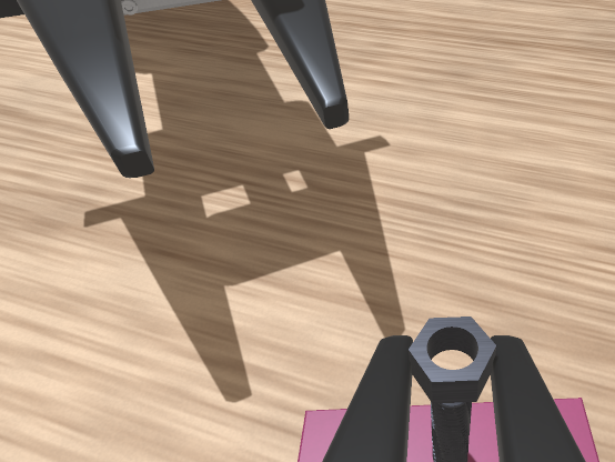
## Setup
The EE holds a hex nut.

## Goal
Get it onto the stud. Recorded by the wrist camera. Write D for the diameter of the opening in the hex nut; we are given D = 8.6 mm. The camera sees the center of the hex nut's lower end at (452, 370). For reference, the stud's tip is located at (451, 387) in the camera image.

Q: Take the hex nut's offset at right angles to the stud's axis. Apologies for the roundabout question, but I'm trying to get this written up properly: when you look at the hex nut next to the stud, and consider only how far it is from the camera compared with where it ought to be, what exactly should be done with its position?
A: Move it farther from the camera

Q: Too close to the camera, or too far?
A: Too close.
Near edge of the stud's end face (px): (451, 406)
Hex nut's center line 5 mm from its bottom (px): (452, 353)
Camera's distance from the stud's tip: 10.1 cm
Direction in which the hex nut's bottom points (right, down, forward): [0.00, 0.75, 0.66]
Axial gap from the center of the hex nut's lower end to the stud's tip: 6.6 mm
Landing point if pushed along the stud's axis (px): (451, 390)
